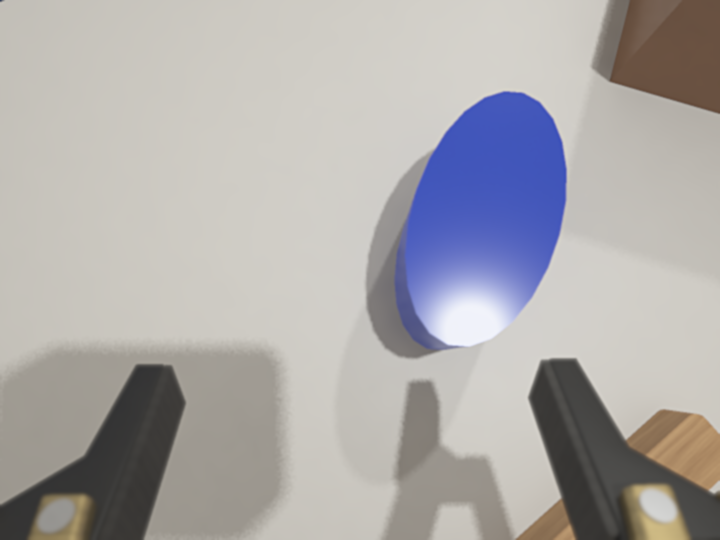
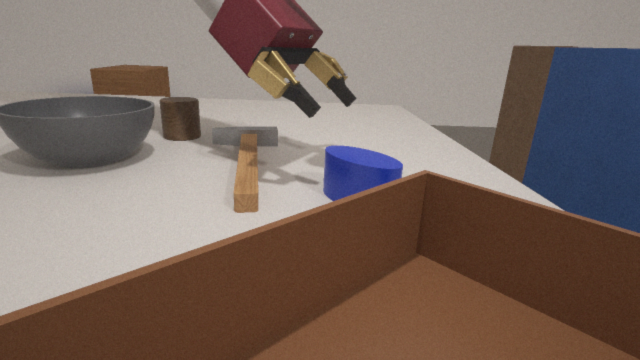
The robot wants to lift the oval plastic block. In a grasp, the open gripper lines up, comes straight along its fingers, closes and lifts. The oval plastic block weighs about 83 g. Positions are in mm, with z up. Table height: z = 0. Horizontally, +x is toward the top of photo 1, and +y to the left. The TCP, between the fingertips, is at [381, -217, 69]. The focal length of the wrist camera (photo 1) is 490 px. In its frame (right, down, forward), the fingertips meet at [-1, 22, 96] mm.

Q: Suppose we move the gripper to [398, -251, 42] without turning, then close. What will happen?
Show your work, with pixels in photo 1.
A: Open fingertips: [357, 313] and [625, 309]
Their height above the table: 42 mm
Way in: clear.
The fingers overlap it by 2 mm from their tips.
They meet a corner or a slope.
That's too steep for friction to hold.
Answer: It slips out as the fingers close.

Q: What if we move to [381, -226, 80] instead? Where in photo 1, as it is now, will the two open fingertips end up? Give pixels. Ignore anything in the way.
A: [213, 386] and [611, 380]

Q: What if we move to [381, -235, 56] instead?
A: [286, 381] and [598, 376]
